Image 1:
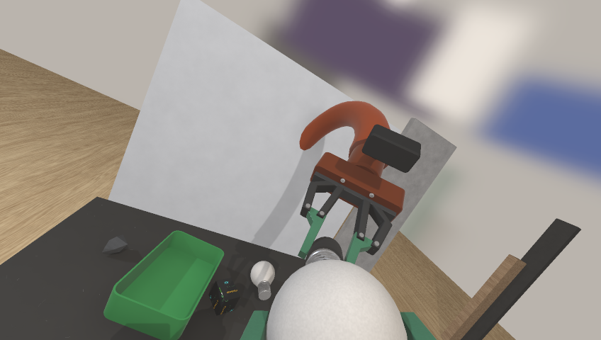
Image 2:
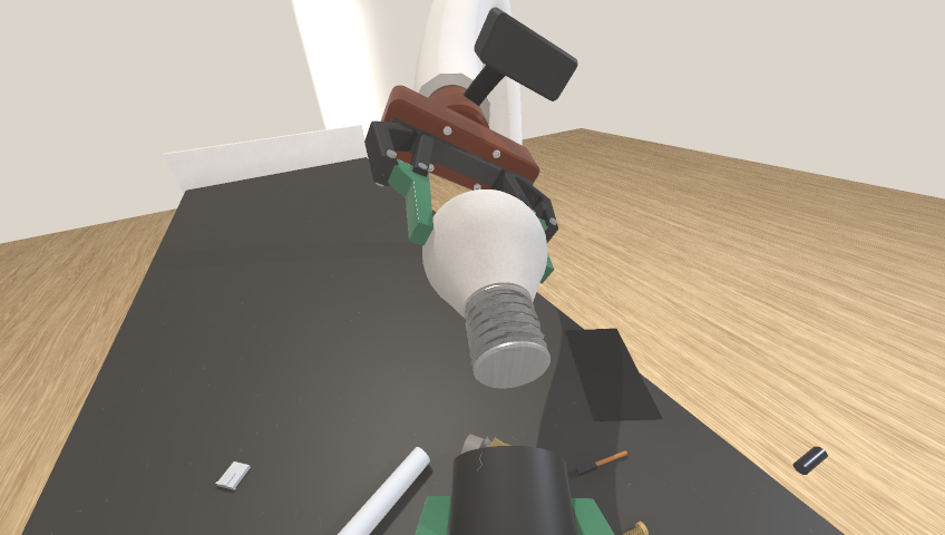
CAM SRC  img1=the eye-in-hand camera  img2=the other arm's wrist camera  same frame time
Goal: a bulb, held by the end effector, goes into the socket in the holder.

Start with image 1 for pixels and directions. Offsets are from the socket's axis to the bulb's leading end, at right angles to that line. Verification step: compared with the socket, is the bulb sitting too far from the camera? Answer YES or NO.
NO
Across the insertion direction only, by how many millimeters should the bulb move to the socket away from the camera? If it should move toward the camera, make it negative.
+6.9 mm
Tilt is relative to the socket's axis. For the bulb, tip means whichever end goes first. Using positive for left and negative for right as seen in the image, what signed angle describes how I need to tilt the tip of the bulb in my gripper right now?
-7°
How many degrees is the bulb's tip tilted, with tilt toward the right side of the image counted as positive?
-7°
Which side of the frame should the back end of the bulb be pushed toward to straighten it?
Left
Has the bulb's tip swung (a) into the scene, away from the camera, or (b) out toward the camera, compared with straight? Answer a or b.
b
